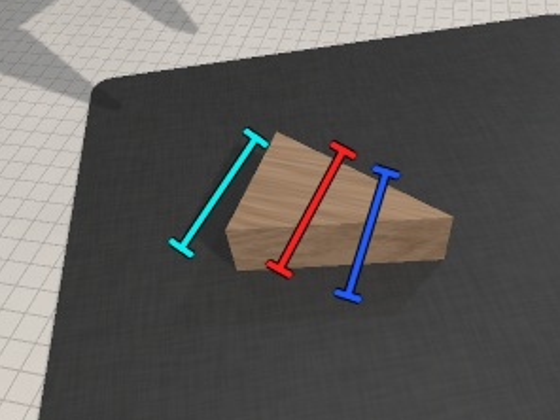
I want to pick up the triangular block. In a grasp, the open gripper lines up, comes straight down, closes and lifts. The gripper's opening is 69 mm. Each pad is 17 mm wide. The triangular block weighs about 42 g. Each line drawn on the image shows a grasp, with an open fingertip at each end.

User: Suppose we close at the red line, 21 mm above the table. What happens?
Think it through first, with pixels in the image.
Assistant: Open fingertips: [279, 269] and [343, 150]
Way in: clear.
The fingers overlap it by 7 mm from their tips.
Width at the pads: 45 mm
Once gripped, the pads press on it about 20° from head-on.
Weight: about 42 g
Center of mass: [317, 211], 1 mm horizontally from the middle of where it's gripped
The pads can hold that.
Answer: It's held firmly, and lifts cleanly.
